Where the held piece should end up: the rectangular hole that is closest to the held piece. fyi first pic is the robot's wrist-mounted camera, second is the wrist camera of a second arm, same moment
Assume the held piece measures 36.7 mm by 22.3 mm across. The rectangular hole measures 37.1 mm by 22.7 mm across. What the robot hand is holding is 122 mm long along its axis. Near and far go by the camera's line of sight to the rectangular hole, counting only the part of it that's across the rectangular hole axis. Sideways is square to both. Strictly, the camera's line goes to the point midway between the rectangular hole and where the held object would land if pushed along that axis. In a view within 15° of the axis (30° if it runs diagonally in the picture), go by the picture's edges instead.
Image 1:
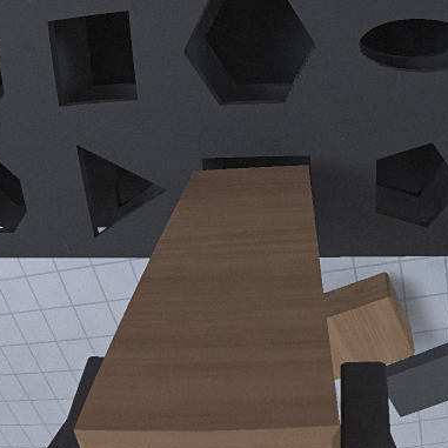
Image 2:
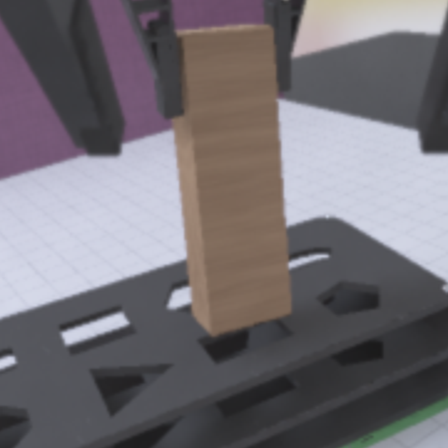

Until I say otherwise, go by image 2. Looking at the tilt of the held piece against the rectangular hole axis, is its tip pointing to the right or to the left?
Left
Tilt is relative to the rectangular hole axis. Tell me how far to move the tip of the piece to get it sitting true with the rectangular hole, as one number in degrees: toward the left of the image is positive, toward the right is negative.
-3°
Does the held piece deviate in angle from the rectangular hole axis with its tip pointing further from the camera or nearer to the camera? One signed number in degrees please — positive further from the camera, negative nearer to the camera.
-5
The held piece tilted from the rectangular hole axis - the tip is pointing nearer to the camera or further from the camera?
Nearer
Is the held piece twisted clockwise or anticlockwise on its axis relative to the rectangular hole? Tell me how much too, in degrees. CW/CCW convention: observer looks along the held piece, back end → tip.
0°
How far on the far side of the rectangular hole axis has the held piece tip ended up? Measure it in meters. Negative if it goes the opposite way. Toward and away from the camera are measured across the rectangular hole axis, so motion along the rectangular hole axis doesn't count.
0.0002
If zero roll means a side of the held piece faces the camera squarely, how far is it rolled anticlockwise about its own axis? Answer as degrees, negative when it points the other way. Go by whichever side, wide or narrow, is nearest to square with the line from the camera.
22
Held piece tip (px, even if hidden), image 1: (253, 199)
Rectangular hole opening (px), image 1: (257, 188)
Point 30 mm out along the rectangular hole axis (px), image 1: (244, 226)
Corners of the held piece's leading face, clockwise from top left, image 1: (198, 173), (304, 167), (306, 225), (204, 230)
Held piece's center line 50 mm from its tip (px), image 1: (242, 267)
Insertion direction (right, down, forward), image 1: [0.00, -0.47, 0.88]
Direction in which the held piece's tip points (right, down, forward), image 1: [-0.08, -0.41, 0.91]
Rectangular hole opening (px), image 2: (245, 336)
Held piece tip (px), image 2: (242, 316)
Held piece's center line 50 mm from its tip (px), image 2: (232, 206)
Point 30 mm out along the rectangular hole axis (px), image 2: (236, 276)
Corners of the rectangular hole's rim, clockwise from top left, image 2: (196, 339), (271, 311), (295, 334), (216, 365)
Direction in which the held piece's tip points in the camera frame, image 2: [0.07, 0.96, 0.26]
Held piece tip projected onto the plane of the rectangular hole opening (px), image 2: (245, 336)
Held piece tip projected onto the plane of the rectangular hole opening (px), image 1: (257, 187)
